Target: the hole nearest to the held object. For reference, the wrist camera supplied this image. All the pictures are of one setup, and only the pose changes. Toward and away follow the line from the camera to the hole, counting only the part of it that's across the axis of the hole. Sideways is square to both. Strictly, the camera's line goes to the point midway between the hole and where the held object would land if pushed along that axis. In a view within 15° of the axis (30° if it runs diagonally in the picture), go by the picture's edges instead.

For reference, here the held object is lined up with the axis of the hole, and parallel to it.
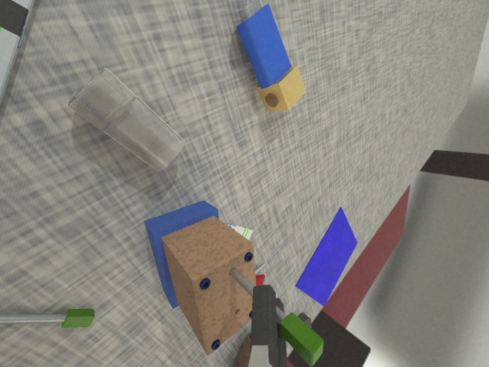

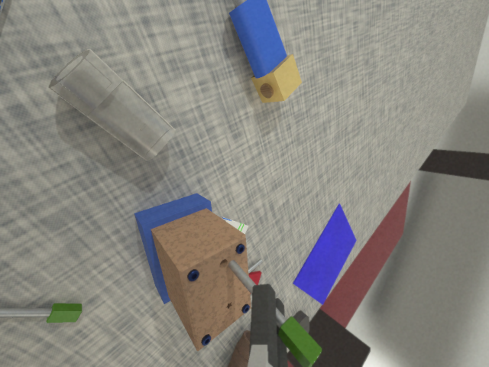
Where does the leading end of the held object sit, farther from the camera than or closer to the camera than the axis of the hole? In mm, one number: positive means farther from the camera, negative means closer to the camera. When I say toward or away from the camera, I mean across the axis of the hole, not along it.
2.8
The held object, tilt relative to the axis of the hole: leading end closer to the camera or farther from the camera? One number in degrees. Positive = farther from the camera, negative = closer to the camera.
-12
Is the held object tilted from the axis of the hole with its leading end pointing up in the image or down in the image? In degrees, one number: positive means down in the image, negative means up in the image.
-6
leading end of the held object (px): (231, 263)
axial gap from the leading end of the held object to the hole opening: 1.6 mm

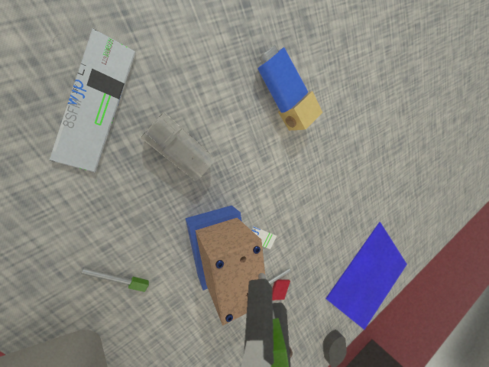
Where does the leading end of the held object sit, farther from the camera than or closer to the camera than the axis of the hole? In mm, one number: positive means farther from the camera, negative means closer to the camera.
-0.4
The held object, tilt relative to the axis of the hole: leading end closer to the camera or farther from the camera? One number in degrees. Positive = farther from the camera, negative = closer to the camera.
19
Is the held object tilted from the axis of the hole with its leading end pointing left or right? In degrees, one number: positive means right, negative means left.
16
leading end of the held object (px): (261, 276)
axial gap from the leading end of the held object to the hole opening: 22.7 mm
